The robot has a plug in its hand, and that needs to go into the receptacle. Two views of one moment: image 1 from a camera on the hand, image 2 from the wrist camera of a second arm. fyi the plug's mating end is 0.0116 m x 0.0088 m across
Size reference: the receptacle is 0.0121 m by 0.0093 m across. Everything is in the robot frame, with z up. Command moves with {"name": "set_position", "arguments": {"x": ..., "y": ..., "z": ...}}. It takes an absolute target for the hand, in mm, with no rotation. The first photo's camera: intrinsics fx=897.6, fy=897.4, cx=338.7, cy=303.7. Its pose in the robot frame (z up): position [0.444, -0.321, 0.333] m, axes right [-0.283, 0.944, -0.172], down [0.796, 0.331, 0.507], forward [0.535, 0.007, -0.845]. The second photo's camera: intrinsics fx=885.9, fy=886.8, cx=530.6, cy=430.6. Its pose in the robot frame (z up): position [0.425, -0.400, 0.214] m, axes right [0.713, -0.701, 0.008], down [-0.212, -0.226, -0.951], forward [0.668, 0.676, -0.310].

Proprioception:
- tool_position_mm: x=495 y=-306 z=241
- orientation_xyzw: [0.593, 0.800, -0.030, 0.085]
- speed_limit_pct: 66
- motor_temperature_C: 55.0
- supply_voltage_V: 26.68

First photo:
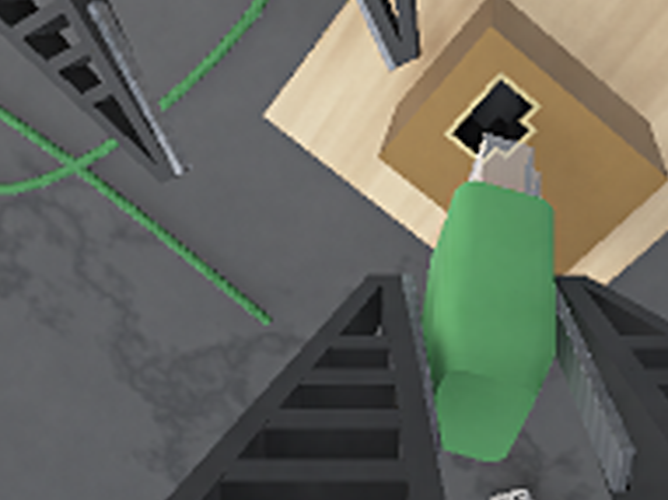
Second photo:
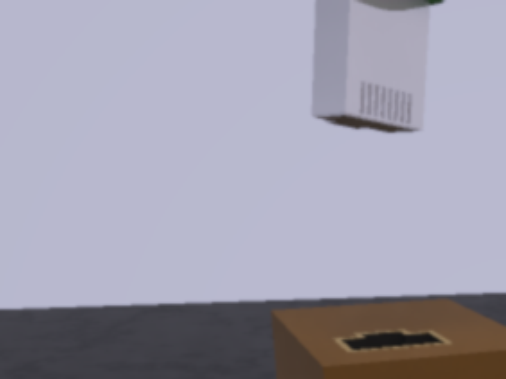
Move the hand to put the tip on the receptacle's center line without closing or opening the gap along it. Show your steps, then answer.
Now at x=495 y=-306 z=241
Move by x=2 y=-1 z=0
x: 495 + 2 = 497
y: -306 - 1 = -307
z: 241 + 0 = 241
Answer: {"name": "set_position", "arguments": {"x": 497, "y": -307, "z": 241}}
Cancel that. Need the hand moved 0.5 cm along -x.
{"name": "set_position", "arguments": {"x": 490, "y": -306, "z": 241}}
